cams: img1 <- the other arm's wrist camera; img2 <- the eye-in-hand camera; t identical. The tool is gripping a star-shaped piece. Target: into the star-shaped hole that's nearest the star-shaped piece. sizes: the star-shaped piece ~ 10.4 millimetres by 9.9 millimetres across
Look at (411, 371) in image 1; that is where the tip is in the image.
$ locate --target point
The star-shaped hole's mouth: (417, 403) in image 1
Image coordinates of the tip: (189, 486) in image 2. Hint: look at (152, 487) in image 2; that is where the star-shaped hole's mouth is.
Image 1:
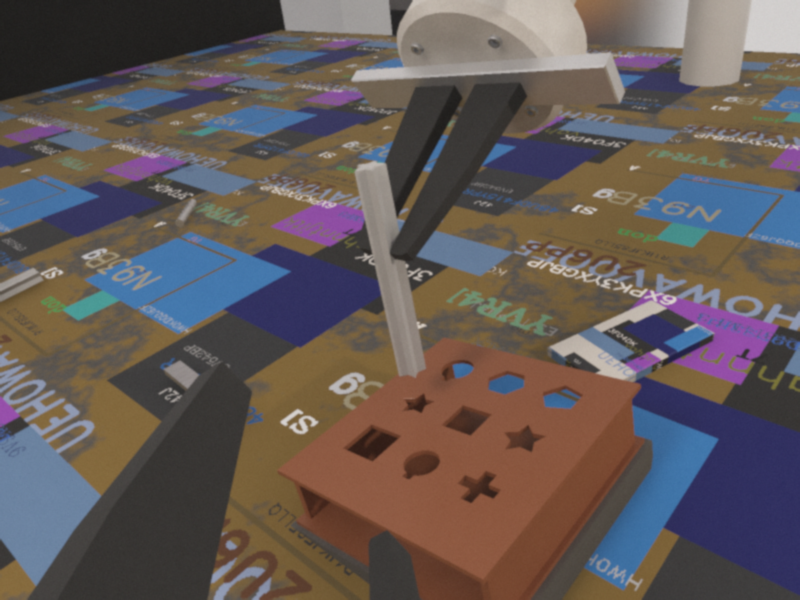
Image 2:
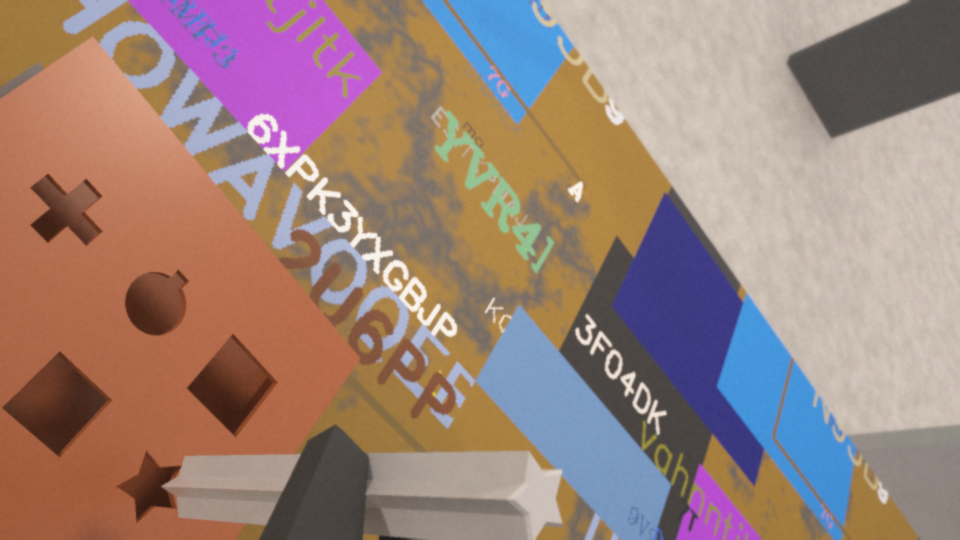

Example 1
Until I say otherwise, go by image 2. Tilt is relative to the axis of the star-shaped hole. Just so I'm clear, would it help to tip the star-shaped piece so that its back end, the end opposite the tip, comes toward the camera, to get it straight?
No
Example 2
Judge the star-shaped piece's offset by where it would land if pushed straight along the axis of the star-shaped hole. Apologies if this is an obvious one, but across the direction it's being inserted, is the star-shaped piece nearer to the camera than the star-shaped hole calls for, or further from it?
nearer
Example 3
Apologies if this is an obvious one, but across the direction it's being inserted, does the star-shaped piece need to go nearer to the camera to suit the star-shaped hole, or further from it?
further
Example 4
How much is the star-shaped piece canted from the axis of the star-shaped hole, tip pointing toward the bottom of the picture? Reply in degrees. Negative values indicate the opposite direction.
1
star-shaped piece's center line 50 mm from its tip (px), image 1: (386, 249)
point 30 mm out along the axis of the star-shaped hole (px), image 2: (242, 495)
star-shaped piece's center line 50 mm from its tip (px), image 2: (372, 492)
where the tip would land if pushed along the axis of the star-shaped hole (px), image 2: (147, 482)
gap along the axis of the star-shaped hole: 15.1 mm
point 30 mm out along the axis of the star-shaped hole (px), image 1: (400, 336)
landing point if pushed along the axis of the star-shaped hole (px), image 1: (419, 404)
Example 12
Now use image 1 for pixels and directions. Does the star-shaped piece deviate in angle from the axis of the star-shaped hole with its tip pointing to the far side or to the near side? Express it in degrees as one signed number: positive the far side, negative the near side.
2
